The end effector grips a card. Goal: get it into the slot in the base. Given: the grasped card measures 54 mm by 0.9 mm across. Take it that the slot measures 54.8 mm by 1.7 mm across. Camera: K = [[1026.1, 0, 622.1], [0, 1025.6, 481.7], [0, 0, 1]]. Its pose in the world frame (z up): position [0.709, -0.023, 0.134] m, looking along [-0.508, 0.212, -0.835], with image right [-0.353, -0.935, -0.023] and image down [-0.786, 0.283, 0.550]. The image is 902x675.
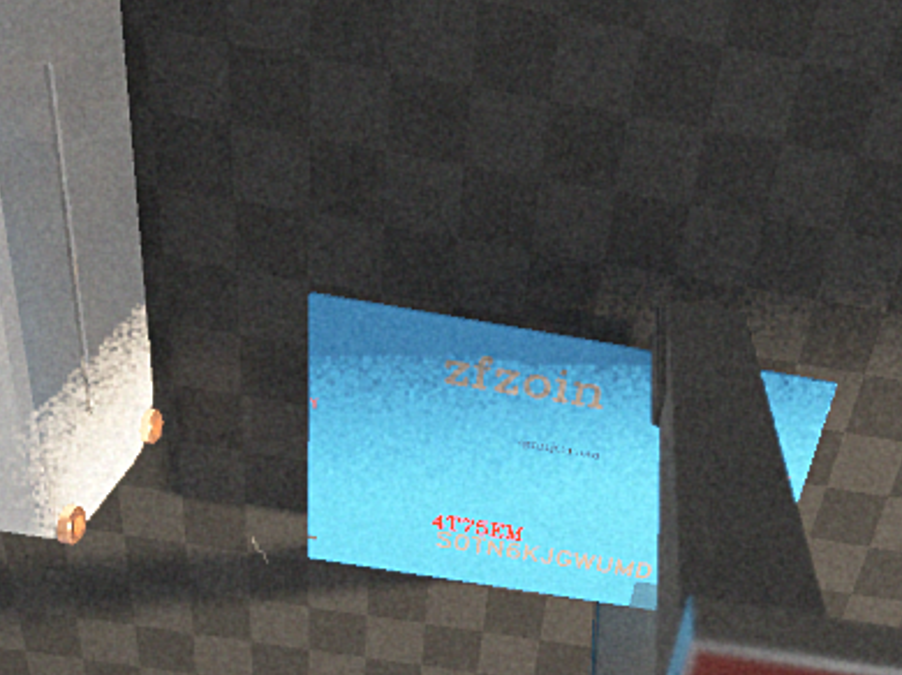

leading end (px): [308, 435]
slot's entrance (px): [71, 256]
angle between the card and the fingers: 90°
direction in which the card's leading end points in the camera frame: [-0.98, -0.16, -0.08]
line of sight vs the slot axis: 65°
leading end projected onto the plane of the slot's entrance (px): [105, 402]
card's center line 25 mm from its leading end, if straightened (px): [453, 458]
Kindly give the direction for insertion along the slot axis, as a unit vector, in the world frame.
[0.51, 0.86, 0.00]
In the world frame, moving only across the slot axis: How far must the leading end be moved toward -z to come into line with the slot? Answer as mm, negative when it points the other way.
-5.1
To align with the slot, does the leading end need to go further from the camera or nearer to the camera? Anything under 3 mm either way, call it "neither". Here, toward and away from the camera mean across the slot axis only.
nearer
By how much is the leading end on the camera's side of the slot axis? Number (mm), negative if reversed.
-18.6
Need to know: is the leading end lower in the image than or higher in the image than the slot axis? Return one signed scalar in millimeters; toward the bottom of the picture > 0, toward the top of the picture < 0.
+22.2
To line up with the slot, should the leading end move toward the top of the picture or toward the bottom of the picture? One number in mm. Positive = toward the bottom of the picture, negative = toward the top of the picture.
-22.2
